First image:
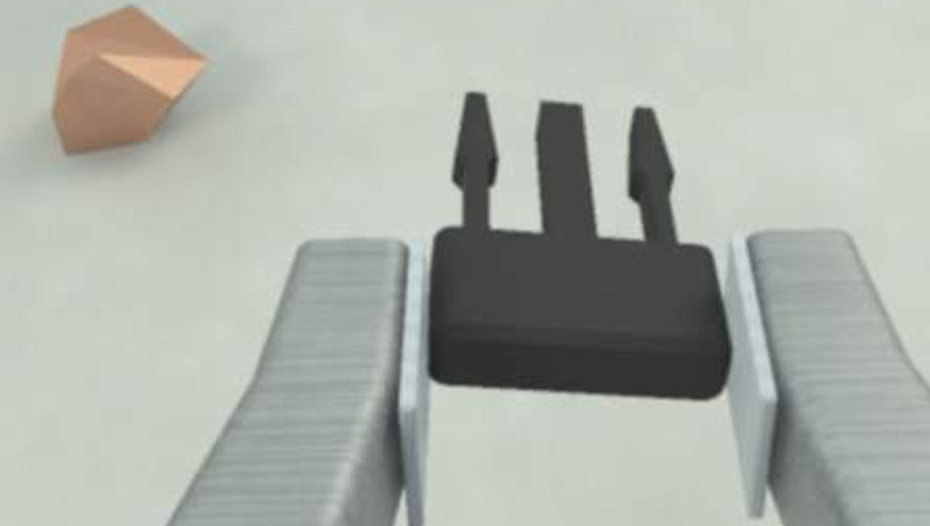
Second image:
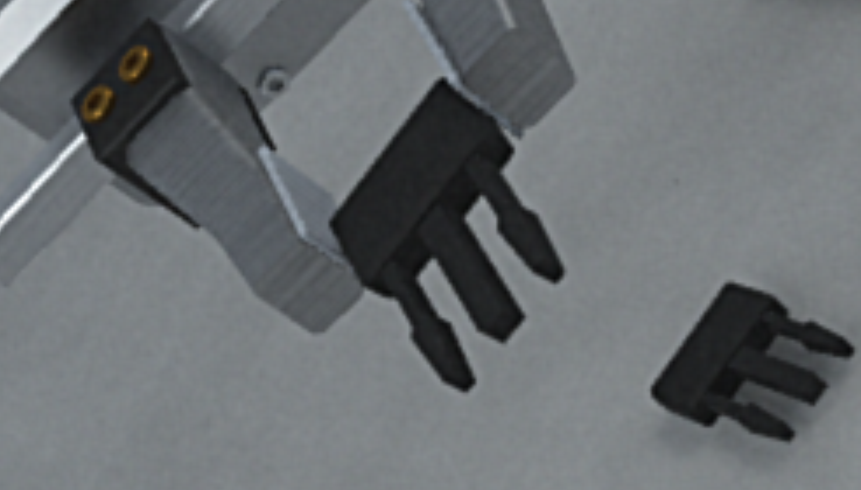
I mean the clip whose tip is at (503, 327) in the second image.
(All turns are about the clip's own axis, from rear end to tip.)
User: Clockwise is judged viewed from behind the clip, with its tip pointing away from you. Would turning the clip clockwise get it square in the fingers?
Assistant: no
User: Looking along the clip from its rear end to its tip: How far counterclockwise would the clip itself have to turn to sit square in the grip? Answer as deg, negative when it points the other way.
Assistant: 8
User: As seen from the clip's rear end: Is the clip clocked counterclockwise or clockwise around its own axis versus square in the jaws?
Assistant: clockwise
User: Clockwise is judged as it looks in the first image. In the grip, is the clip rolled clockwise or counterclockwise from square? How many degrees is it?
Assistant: clockwise, 8°
